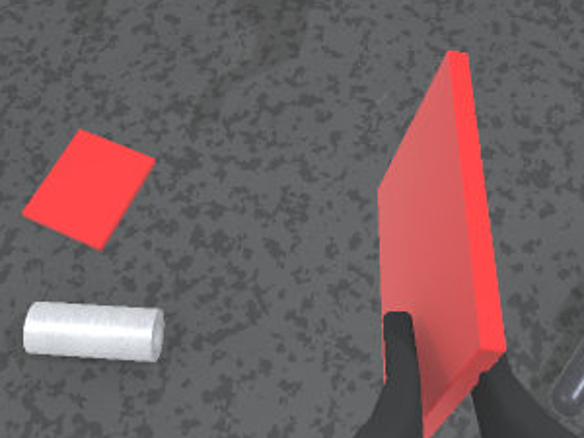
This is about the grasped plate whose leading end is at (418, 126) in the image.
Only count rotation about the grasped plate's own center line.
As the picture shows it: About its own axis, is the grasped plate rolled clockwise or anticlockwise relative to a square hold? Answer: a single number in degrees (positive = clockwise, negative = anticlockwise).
16.9
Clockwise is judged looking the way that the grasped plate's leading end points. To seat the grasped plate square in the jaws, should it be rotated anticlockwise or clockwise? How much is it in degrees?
16.9° anticlockwise
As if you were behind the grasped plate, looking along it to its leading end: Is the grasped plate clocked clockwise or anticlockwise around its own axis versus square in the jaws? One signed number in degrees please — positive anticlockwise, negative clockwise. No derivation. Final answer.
-16.9
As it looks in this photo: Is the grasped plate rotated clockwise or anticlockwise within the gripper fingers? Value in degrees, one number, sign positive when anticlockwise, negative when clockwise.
-16.9
